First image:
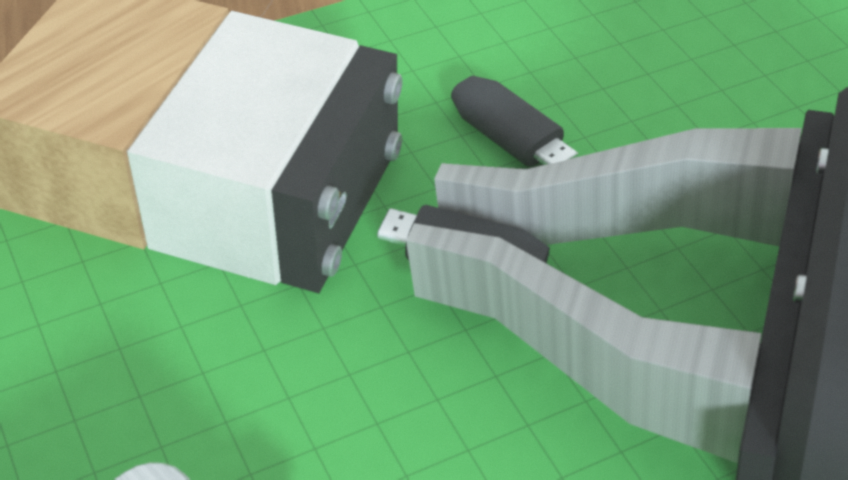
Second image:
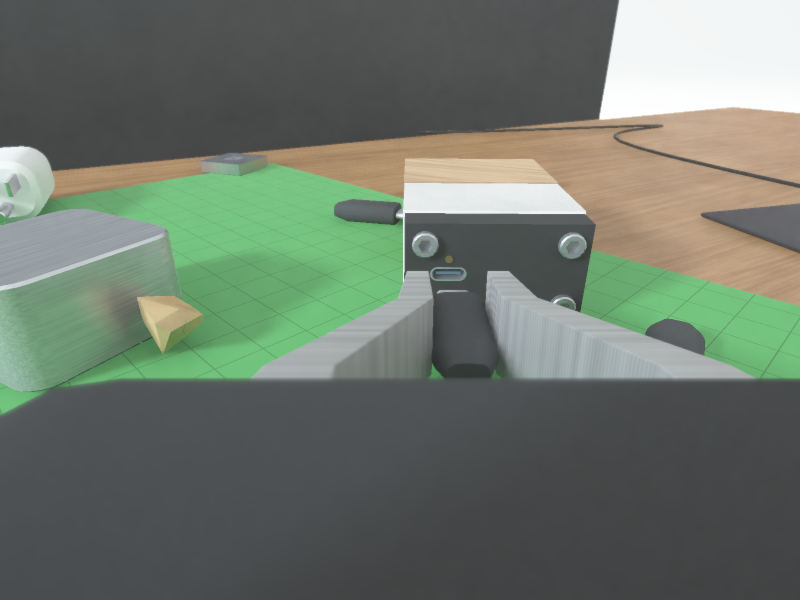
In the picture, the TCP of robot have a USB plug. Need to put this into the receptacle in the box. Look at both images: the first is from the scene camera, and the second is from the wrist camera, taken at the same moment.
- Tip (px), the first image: (383, 223)
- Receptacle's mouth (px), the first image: (337, 209)
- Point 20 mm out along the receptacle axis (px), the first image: (425, 233)
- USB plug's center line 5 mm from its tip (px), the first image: (405, 228)
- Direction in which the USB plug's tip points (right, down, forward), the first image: [-0.95, -0.25, 0.20]
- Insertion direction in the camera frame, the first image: [-0.94, -0.26, 0.21]
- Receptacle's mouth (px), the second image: (448, 274)
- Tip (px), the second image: (453, 293)
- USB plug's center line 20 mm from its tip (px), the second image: (460, 334)
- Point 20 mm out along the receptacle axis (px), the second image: (453, 308)
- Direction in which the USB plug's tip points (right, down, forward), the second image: [0.01, -0.45, 0.89]
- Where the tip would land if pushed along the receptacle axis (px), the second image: (450, 277)
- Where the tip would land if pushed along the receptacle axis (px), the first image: (338, 211)
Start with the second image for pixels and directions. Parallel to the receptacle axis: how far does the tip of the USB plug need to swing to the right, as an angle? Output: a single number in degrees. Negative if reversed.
+0.5
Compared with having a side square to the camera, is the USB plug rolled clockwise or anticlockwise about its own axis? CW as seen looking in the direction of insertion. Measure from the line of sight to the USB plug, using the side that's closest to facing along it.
Clockwise
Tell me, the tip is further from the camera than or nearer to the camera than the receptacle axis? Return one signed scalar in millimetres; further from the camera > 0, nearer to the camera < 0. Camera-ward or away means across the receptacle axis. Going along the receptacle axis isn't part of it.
+1.0
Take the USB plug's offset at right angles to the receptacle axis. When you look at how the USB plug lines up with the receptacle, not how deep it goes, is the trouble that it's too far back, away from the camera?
Yes
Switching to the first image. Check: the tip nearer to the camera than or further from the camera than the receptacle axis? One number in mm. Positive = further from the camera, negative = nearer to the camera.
+1.1
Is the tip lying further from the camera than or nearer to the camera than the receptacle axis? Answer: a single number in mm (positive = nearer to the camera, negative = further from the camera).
-1.1
